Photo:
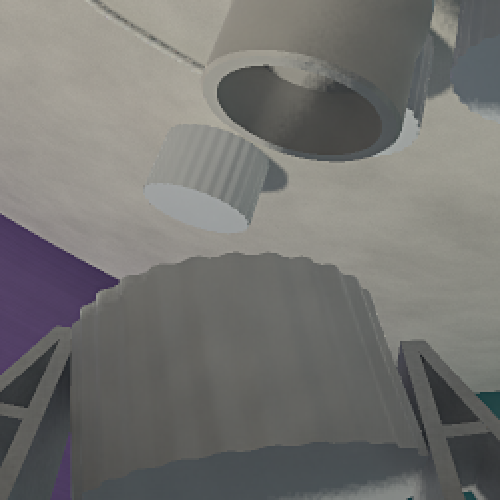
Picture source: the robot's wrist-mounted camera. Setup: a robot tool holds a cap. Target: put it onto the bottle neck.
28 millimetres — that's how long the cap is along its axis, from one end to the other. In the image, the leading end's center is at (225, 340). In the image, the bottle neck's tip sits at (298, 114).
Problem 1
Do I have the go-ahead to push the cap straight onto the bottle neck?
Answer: Not yet. Tilt the cap's rear end 22 deg left and 24 deg away from the camera, pivoting on its leading end. Move the cap 2.6 mm away from the camera. Then push it straight on.
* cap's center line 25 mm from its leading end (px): (252, 491)
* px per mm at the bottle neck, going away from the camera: 2.7
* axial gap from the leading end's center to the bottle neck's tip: 42.5 mm
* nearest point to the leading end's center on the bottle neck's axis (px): (222, 342)
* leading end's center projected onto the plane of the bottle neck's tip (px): (302, 108)
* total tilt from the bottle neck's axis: 32 deg
